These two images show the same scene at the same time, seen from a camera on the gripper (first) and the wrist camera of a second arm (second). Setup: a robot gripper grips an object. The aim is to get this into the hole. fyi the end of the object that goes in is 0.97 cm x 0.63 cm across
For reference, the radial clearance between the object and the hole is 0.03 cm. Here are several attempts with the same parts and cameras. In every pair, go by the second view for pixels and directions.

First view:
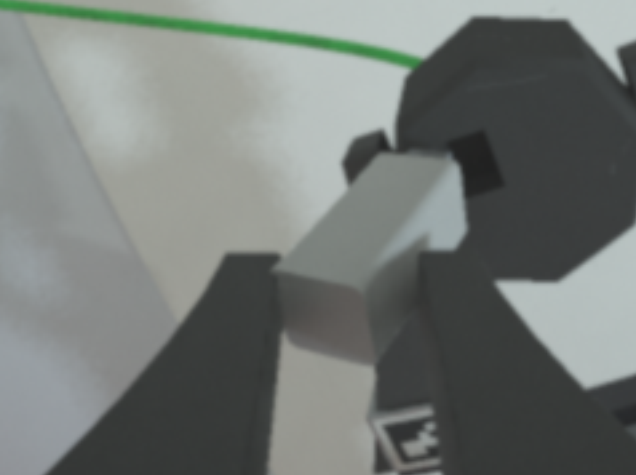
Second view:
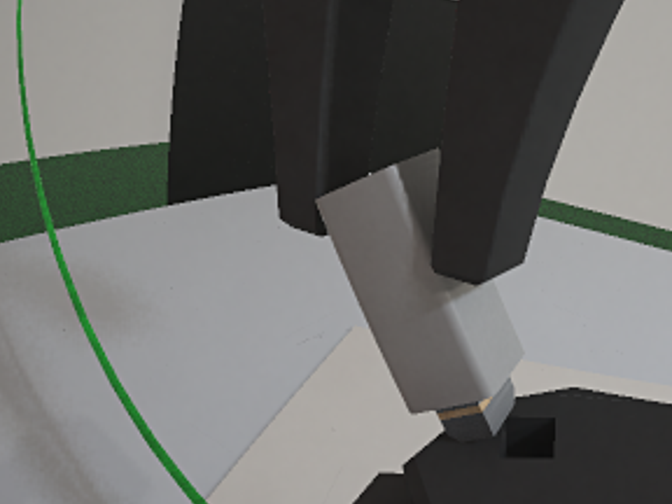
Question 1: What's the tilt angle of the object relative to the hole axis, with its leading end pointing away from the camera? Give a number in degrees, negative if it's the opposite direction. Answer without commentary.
-5

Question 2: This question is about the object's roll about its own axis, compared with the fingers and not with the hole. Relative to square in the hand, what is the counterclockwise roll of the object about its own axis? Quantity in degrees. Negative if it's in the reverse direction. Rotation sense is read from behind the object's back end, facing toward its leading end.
9

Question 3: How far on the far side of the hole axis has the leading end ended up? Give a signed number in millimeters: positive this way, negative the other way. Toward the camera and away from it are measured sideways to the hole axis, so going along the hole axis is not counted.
1.7

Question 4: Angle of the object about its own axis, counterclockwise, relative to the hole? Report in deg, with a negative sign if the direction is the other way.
-14

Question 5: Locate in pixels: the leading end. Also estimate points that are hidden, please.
[487, 423]

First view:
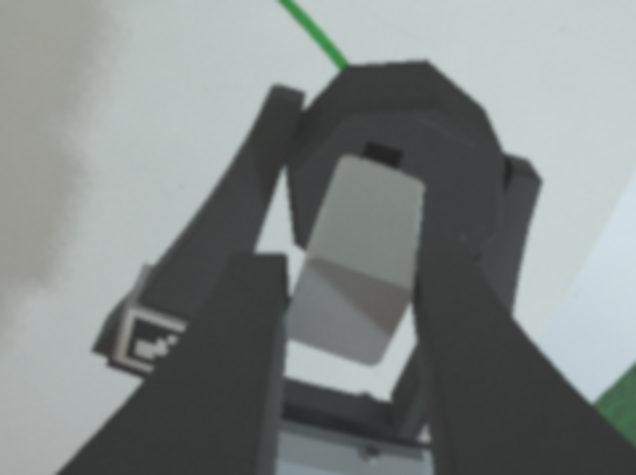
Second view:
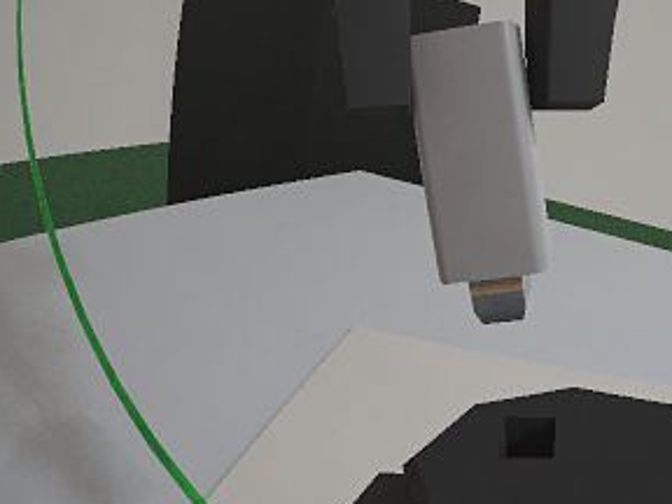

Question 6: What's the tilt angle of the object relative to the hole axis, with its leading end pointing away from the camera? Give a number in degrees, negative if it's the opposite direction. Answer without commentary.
-1

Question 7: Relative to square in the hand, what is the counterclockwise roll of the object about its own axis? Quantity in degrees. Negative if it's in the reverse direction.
-20

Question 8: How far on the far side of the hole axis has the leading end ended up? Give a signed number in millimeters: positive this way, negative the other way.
4.9

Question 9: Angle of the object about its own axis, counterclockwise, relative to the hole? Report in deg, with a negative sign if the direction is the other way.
0

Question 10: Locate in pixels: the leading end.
[506, 311]

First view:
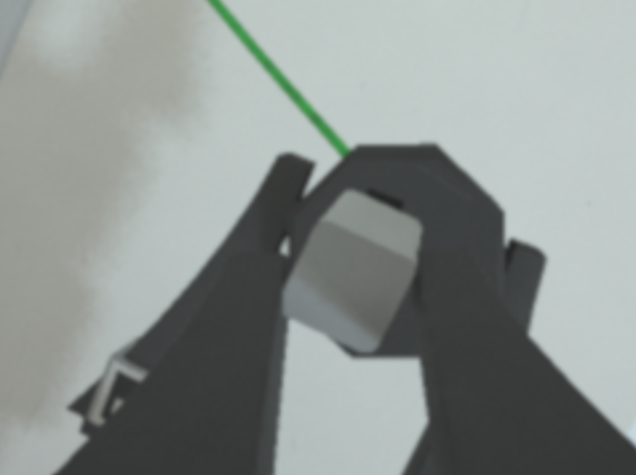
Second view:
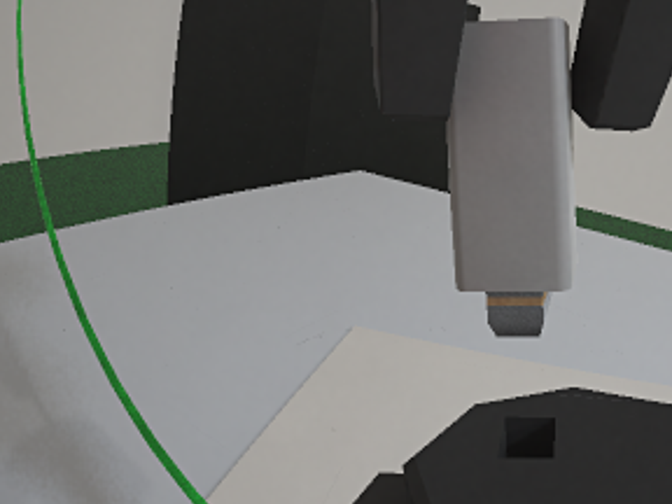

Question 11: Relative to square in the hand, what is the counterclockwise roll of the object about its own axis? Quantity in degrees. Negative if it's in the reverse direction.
-26

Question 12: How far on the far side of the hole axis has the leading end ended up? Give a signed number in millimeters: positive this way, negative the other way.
0.0

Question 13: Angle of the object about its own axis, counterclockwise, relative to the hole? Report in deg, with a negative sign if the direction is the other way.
-3

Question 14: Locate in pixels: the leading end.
[522, 324]
